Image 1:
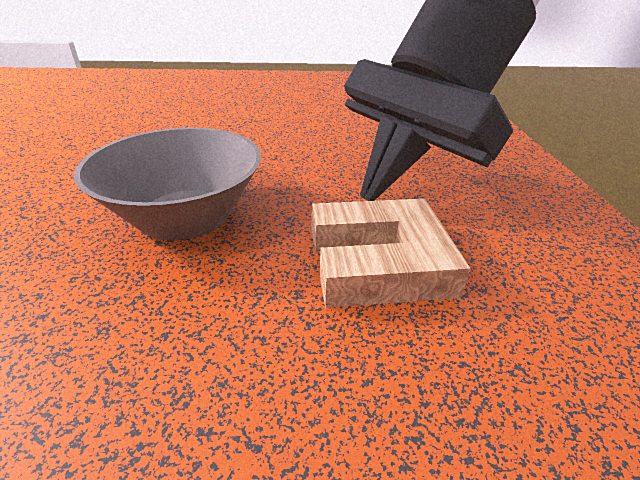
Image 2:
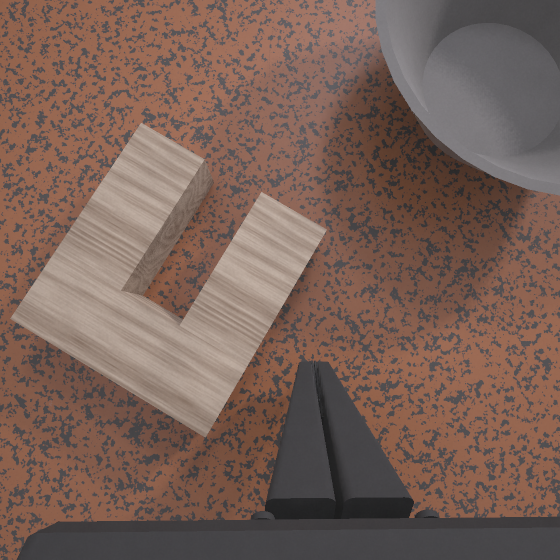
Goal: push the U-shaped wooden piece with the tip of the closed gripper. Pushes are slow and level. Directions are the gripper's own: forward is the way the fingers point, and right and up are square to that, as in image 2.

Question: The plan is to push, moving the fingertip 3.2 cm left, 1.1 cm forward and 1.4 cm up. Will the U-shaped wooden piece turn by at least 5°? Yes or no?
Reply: No
